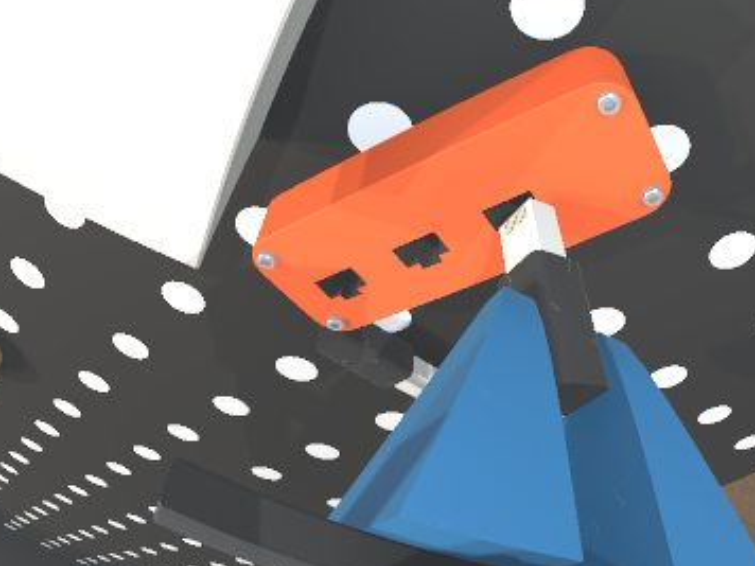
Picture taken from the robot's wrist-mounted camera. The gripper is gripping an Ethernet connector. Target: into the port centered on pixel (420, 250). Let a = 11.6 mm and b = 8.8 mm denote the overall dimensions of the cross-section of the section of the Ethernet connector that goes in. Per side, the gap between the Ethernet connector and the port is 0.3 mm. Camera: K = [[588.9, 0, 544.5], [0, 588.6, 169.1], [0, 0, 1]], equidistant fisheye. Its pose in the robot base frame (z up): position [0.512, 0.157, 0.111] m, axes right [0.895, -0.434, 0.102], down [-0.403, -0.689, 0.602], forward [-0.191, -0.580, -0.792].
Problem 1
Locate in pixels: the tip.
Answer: (526, 217)
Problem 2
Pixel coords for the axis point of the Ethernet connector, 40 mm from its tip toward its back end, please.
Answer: (560, 383)
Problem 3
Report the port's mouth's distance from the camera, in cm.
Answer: 14.0 cm
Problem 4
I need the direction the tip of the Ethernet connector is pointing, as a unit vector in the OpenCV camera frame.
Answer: [-0.17, -0.71, 0.68]
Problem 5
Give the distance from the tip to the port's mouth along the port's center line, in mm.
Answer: 2.4 mm
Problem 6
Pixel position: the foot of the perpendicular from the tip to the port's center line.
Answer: (419, 257)
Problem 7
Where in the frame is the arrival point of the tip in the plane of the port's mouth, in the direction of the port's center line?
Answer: (525, 210)
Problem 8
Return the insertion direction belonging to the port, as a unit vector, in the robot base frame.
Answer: [0.00, 0.00, -1.00]
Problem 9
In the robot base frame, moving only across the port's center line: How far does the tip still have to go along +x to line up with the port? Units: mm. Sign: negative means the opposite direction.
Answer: -27.3
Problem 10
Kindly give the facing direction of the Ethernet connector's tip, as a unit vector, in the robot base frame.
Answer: [0.00, 0.17, -0.99]
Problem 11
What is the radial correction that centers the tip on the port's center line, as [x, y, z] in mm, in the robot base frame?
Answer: [-27.3, 1.4, 0.0]
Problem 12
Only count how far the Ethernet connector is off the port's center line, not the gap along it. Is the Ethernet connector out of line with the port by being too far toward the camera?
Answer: Yes
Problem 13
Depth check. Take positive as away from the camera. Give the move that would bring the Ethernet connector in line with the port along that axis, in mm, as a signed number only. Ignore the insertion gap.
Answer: +12.5
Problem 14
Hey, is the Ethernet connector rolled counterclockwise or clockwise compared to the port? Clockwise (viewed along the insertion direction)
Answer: counterclockwise
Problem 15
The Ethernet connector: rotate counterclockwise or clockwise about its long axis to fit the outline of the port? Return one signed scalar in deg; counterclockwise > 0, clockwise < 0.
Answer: -28
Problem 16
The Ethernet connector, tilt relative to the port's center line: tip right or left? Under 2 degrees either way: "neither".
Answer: left
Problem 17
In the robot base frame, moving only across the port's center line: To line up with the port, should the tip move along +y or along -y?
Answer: +y
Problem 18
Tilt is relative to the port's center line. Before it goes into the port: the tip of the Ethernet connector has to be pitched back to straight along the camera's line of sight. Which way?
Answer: Away from the lens
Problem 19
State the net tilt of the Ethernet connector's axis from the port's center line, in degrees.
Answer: 10 degrees
